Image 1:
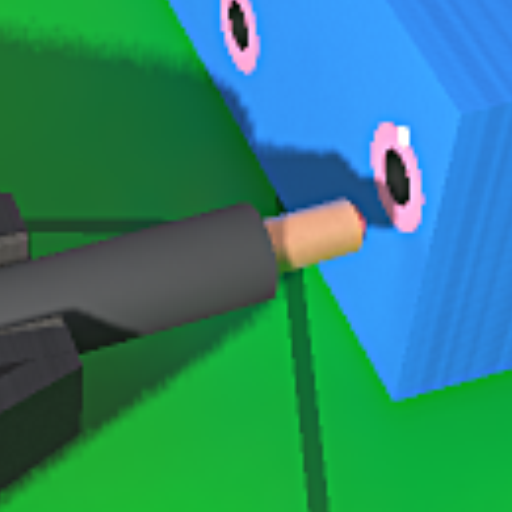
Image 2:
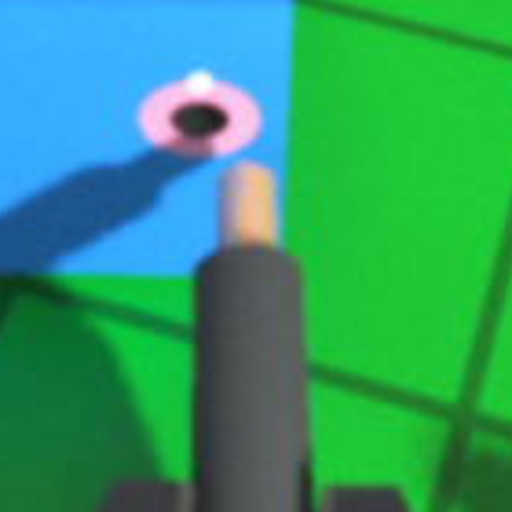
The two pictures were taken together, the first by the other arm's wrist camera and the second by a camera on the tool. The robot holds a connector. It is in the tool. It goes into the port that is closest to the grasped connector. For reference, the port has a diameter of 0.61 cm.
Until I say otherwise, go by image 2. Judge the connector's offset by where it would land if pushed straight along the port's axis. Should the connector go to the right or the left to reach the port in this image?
The left

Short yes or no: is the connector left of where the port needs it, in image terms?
No

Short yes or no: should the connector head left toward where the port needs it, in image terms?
Yes

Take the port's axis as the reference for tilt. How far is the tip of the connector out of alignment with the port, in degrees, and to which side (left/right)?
2 degrees, left

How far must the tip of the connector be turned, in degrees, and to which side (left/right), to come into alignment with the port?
2 degrees, right
